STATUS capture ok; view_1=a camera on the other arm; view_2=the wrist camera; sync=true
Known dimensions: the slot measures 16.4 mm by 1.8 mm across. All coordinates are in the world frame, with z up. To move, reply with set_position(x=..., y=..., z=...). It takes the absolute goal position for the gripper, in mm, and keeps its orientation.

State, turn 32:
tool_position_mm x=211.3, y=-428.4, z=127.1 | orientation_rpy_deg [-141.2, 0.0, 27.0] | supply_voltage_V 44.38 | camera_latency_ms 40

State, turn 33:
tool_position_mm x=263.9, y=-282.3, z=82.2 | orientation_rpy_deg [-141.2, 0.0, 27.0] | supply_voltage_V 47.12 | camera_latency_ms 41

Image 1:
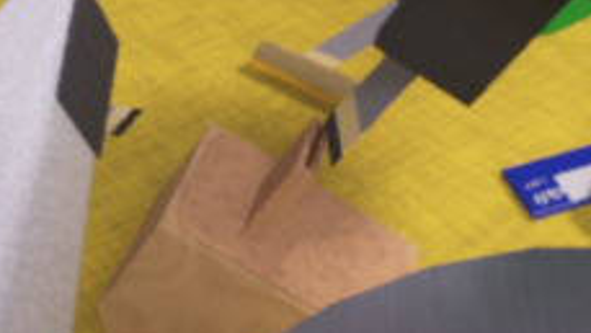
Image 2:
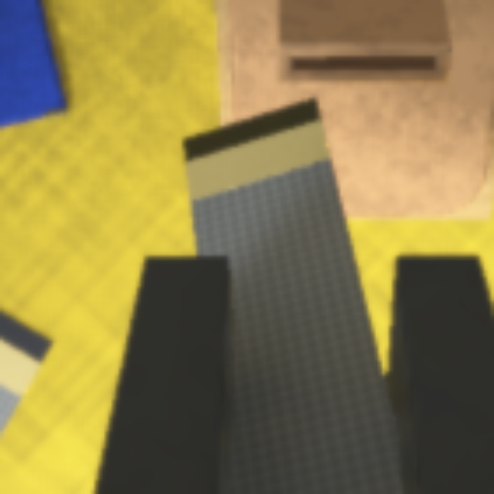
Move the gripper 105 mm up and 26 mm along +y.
set_position(x=263.9, y=-256.3, z=187.2)
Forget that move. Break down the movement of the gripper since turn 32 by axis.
x=52.6, y=146.1, z=-44.9
